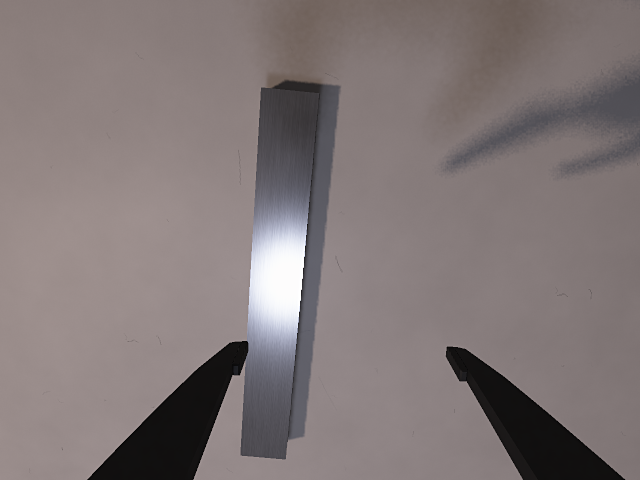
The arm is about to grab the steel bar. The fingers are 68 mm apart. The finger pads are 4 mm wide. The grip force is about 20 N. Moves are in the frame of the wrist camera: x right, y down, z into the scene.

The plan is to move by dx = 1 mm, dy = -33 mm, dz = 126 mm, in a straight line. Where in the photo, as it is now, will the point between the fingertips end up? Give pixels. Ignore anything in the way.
(335, 247)

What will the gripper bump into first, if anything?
Nothing
